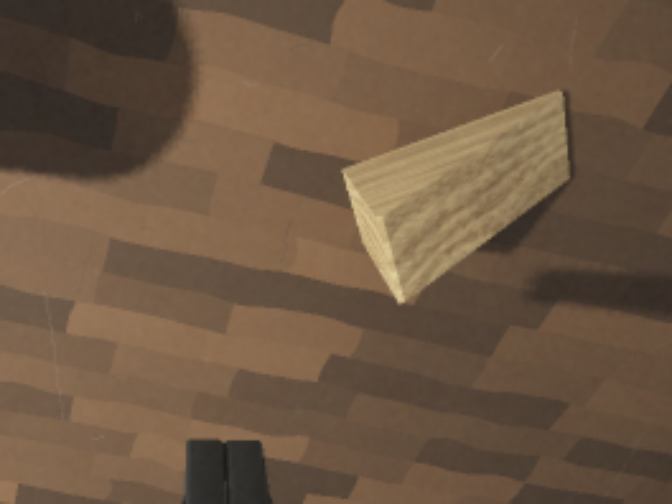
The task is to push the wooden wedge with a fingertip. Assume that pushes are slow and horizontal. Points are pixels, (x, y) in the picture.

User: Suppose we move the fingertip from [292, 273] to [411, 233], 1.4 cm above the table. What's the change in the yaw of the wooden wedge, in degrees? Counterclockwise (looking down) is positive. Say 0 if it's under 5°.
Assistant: 25
